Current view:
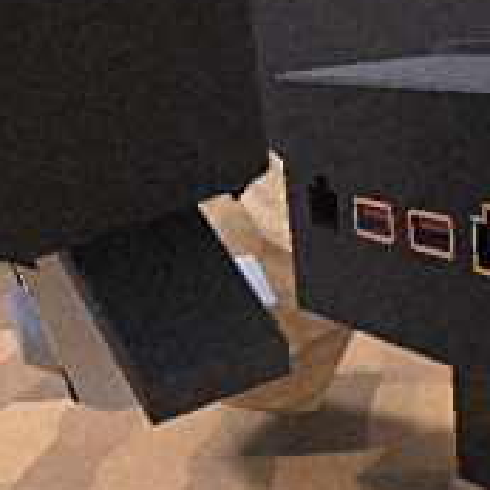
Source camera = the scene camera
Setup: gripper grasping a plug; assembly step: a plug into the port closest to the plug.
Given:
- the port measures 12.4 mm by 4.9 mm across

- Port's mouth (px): [430, 233]
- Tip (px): [266, 288]
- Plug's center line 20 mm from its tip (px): [139, 309]
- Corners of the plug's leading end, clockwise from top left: [254, 253], [279, 301], [278, 324], [253, 276]
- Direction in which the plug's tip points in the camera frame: [0.93, -0.21, 0.30]

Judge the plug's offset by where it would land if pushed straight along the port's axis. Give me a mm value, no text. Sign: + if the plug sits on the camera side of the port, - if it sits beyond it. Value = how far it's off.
-2.3

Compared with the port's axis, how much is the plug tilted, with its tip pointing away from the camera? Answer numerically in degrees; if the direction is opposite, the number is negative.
-6

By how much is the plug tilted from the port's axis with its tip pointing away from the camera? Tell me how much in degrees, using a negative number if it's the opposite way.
-6

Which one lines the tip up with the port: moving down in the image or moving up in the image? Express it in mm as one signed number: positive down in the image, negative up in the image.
-3.9

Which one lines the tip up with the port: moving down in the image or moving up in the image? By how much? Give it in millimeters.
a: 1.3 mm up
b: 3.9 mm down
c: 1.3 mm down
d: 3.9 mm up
d

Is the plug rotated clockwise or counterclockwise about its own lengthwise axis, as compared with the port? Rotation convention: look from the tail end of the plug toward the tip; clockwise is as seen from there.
Clockwise
